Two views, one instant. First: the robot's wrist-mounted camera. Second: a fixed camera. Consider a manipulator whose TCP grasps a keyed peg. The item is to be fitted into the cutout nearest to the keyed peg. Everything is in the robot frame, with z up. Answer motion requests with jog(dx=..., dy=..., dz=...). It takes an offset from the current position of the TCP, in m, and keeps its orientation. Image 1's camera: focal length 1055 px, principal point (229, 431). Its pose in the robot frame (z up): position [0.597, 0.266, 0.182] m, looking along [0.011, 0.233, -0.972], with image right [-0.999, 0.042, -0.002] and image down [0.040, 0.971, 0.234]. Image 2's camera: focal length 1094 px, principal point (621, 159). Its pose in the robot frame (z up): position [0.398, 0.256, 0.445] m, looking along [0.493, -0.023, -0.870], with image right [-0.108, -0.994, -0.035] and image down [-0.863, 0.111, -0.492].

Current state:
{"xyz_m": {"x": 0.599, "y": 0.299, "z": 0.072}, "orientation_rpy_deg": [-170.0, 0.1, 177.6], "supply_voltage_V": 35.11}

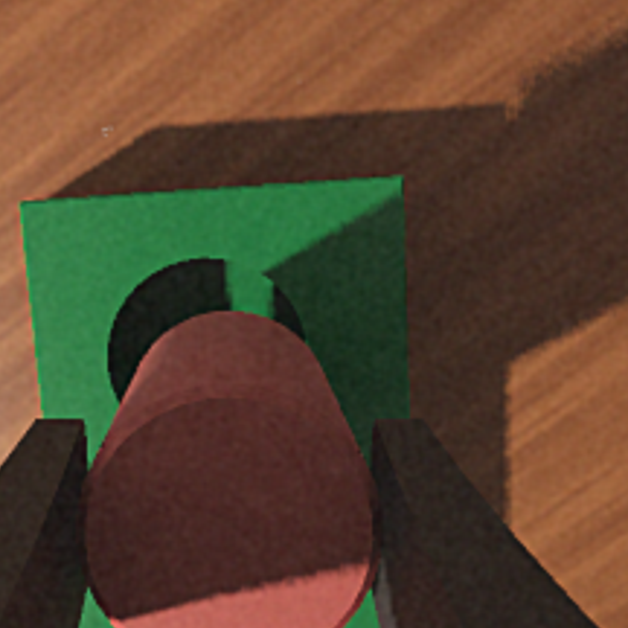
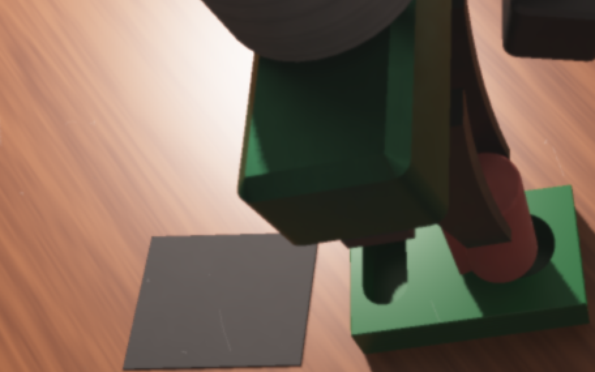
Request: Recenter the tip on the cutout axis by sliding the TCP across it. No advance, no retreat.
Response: jog(dx=0.003, dy=-0.007, dz=0.000)
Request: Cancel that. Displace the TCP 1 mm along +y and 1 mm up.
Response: jog(dx=0.000, dy=0.001, dz=0.001)
